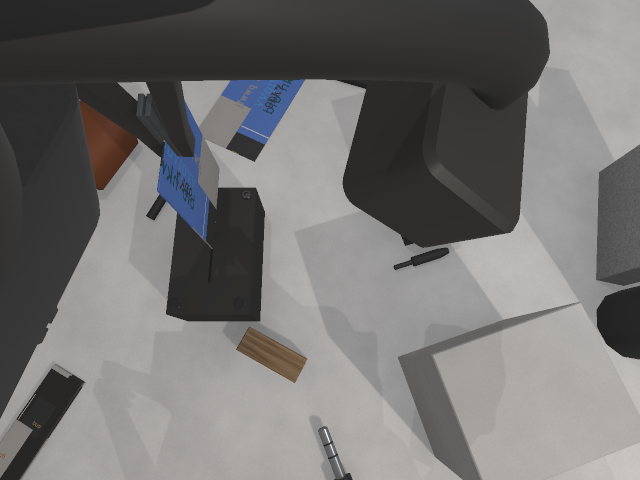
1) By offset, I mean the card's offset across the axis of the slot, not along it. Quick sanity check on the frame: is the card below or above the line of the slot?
Above

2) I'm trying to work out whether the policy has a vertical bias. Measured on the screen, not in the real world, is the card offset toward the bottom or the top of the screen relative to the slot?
Top
